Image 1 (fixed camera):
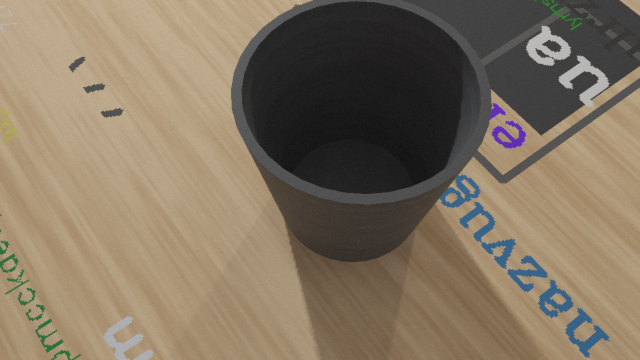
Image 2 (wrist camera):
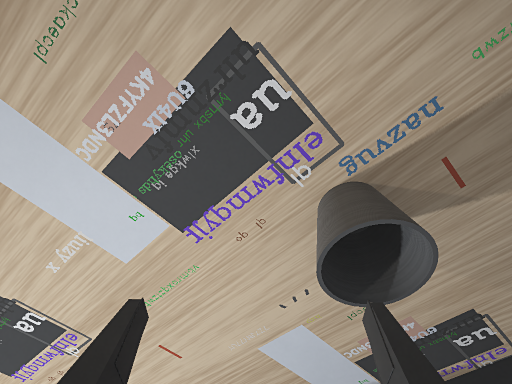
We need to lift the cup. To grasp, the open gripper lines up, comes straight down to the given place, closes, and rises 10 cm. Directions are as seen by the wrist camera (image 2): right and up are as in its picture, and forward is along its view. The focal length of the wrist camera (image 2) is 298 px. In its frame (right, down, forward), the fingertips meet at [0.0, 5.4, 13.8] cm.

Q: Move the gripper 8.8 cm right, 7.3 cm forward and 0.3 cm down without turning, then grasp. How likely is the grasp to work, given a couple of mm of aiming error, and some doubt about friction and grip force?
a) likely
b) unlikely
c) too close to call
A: b

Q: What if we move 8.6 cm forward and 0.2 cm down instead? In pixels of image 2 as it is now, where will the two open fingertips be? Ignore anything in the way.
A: [188, 266] and [323, 268]

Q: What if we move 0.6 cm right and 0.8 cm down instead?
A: [158, 324] and [376, 327]

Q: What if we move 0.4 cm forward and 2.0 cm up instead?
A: [149, 261] and [361, 264]

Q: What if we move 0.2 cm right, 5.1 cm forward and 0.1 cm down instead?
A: [178, 278] and [337, 280]

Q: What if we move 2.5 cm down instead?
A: [146, 361] and [364, 365]

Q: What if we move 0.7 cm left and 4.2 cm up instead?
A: [132, 218] and [350, 220]

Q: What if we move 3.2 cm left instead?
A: [77, 307] and [295, 310]
